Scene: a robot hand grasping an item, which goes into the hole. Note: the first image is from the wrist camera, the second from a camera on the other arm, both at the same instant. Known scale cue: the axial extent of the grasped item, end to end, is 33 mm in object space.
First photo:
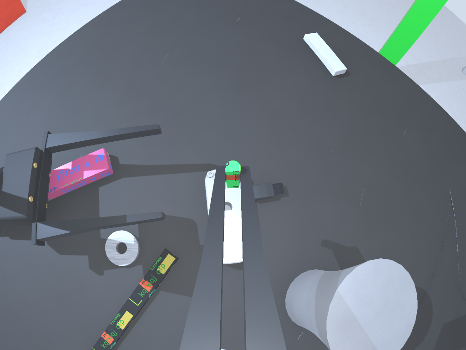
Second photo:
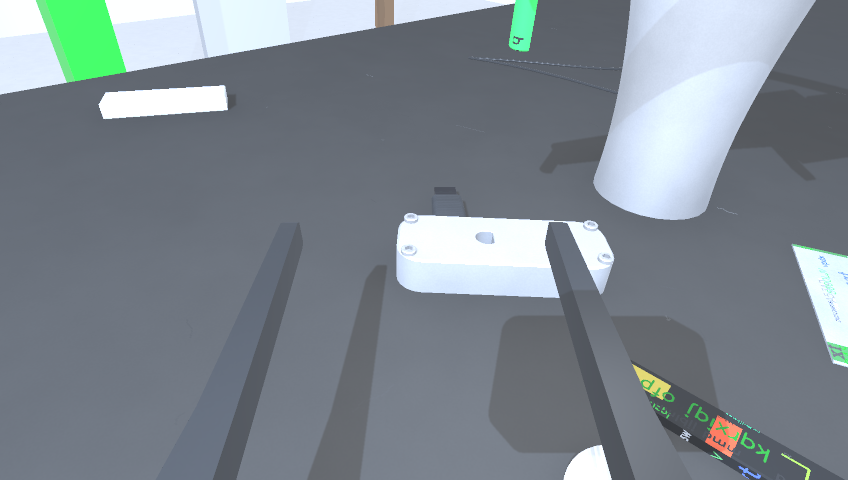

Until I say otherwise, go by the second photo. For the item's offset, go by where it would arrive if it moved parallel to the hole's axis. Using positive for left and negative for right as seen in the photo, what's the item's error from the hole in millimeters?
-3 mm

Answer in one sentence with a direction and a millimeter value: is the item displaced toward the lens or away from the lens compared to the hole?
It is displaced 2 mm toward the lens.

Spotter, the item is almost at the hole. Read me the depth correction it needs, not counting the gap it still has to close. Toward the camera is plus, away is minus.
-2 mm

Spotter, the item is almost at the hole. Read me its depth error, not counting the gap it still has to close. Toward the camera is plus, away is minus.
+2 mm

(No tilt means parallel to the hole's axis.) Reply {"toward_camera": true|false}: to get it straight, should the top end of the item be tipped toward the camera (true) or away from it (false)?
{"toward_camera": false}

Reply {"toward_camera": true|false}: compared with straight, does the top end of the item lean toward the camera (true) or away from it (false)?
{"toward_camera": true}
